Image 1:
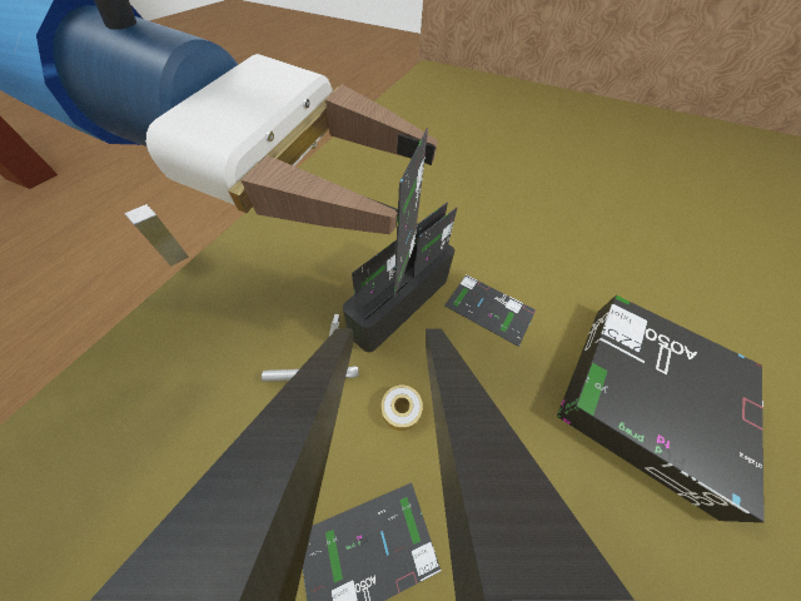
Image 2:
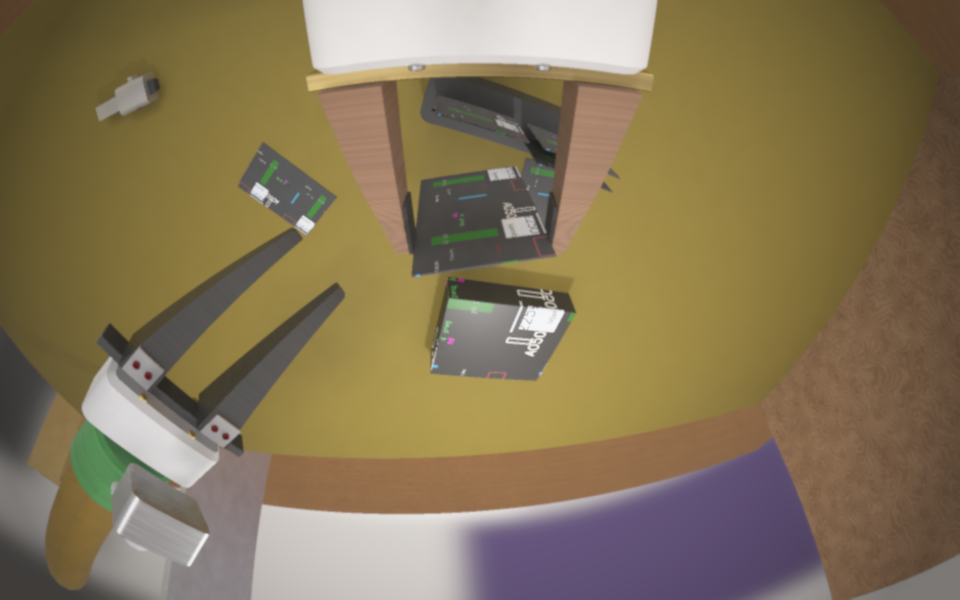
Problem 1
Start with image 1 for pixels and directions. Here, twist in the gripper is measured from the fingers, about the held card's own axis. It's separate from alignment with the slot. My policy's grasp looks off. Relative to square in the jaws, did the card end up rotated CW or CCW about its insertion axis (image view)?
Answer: CCW
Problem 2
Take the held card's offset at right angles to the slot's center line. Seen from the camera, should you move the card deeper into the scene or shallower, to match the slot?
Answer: Deeper
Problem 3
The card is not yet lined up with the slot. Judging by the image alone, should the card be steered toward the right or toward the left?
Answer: Toward the left
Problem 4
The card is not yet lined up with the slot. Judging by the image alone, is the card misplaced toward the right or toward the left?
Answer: Toward the right
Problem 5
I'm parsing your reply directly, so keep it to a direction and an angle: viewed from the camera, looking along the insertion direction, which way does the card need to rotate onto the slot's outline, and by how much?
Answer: clockwise 26°
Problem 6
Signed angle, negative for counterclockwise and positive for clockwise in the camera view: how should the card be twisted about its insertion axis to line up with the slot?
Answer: 26°
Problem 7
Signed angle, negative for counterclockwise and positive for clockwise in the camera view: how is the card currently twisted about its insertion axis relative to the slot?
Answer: -26°
